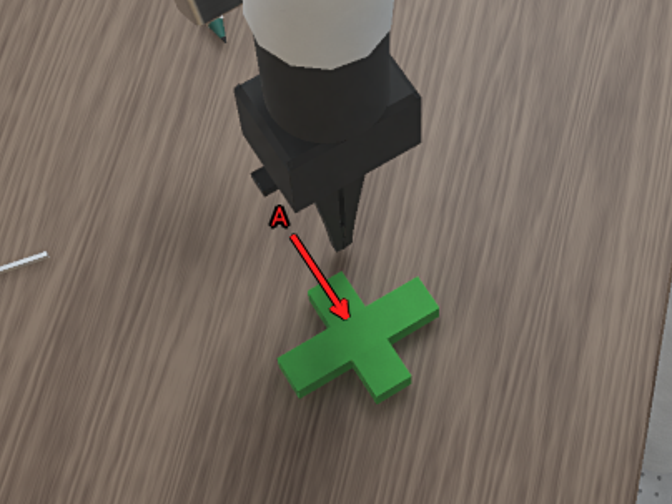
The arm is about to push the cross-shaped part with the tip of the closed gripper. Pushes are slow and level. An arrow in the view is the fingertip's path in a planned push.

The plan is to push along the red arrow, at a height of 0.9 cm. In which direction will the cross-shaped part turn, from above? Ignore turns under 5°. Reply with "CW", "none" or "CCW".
none
